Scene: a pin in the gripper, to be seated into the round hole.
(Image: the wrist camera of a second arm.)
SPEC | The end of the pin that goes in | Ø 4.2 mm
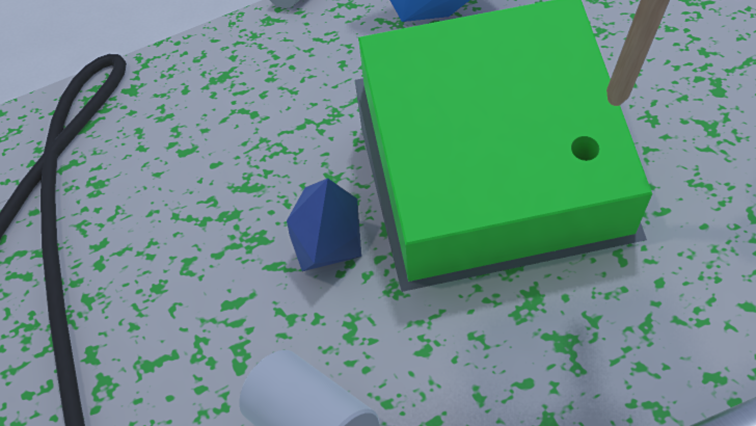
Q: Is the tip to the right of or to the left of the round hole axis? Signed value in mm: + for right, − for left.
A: 2.9
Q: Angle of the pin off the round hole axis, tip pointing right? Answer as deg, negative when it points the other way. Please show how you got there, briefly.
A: Tip at (615, 99)
20 mm back along its center line: (642, 32)
If it were straight, that would be at (634, 34)
The difference has a component of 6.8 px right
At about 6.37 px/mm, that's 6.8 / 6.37 = 1.1 mm
Its rear end leans asin(1.1 / 20) = 3° that way, so its tip points left
So: -3
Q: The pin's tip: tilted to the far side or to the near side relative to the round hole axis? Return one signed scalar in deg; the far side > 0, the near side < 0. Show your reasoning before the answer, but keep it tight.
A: If it were straight, the pin would be seen about 33° from end-on
It's seen about 35° from end-on
Its rear end leans 35 - 33 = 2° to the far side, so its tip points to the near side
So: -2
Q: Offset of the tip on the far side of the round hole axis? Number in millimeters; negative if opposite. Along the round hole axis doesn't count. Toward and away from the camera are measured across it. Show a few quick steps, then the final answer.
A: Tip at (615, 99), round hole at (585, 148)
Gap along the axis ≈ 27.8 mm
Pushed straight in, it lands at (594, 171)
Its miss has a component of 19.6 px to the near side
Scale that way ≈ 4.31 px/mm
Offset = 19.6 / 4.31 = 4.5 mm
So: -4.5
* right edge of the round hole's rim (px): (599, 152)
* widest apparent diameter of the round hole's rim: 29 px
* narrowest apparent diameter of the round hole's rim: 24 px
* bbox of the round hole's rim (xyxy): [571, 136, 599, 160]
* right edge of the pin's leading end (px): (623, 101)
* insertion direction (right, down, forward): [0.03, 0.47, 0.88]
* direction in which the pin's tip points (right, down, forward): [-0.03, 0.49, 0.87]
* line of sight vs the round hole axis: 30 deg
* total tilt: 4 deg
